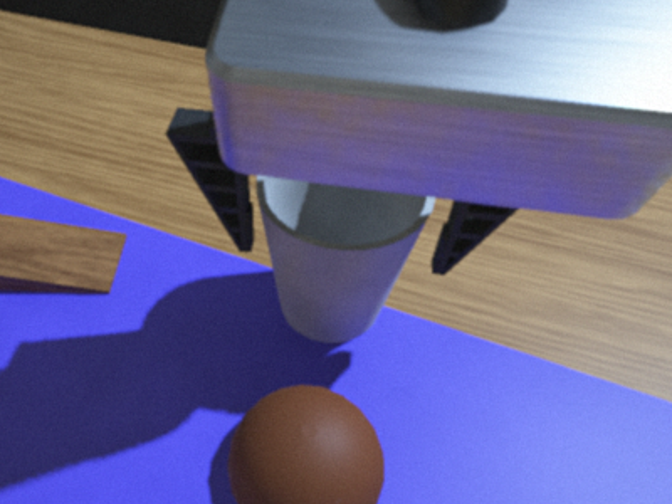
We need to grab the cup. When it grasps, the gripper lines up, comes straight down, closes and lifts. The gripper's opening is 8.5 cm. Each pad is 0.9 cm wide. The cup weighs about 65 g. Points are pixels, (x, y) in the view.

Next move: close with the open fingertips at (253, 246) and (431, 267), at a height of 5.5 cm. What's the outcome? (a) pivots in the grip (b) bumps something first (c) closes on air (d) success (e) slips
d
